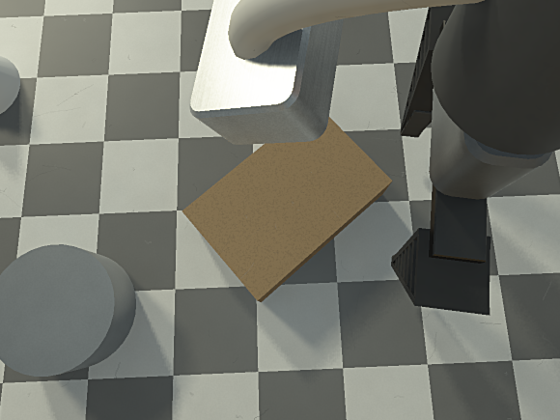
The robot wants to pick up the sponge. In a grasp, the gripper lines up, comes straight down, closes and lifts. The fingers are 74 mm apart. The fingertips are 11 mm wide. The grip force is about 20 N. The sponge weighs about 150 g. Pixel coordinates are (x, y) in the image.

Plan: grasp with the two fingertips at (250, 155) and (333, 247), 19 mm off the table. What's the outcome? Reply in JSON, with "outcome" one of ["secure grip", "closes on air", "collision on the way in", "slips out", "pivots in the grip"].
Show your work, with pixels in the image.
Way in: clear.
The fingers overlap it by 9 mm from their tips.
Width at the pads: 64 mm
Once gripped, the pads press on it head-on.
Weight: about 150 g
Center of mass: (288, 202), 1 mm horizontally from the middle of where it's gripped
The pads can hold that.
Answer: {"outcome": "secure grip"}
